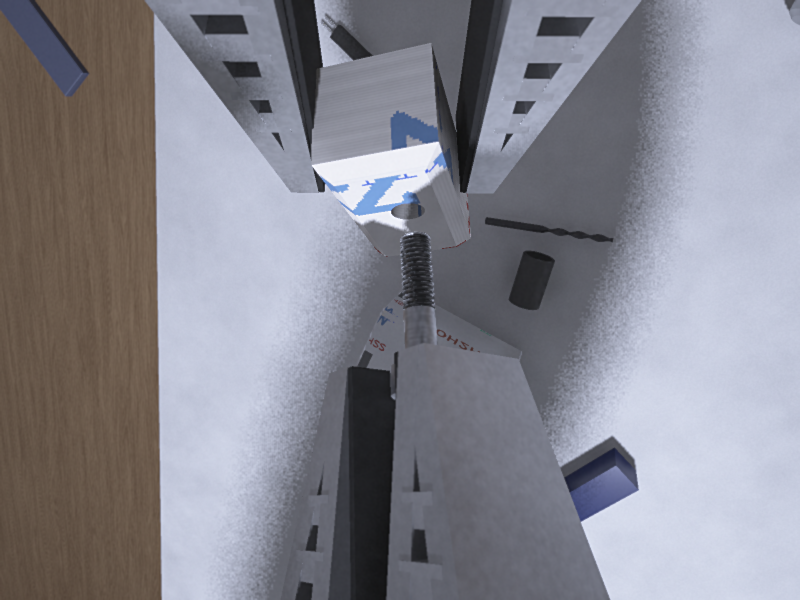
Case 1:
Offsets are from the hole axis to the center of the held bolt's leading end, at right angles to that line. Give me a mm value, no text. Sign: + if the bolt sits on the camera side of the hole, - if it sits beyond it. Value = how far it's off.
2.1
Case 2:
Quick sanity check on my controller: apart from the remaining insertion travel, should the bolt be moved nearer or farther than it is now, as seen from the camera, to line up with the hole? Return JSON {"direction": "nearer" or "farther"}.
{"direction": "farther"}
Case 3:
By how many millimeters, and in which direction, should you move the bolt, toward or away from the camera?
2.1 mm away from the camera
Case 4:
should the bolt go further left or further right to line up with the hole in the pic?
further left
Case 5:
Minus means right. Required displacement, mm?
0.8 mm
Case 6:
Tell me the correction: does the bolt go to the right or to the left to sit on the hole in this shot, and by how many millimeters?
To the left, 0.8 millimeters
